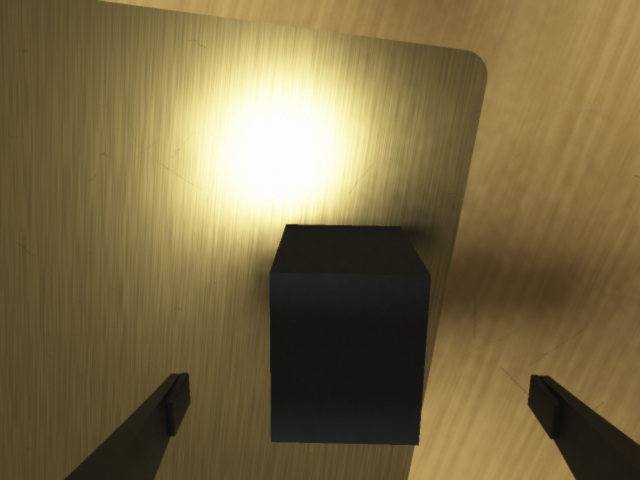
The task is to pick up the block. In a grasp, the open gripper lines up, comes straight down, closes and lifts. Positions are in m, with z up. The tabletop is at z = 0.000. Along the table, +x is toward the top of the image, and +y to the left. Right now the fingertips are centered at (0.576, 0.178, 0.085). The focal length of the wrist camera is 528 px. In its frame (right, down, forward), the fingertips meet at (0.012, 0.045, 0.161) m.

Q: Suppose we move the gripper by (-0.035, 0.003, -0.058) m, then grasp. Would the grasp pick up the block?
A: Yes

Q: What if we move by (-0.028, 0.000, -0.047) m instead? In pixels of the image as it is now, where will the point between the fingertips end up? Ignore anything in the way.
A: (350, 390)

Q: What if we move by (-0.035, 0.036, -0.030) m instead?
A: (255, 430)

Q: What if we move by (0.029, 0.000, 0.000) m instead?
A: (360, 298)

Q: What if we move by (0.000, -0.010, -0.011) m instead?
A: (387, 371)

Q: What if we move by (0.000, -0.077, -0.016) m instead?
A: (586, 364)

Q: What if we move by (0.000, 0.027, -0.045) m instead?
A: (282, 328)

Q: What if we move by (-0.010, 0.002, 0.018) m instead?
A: (355, 453)
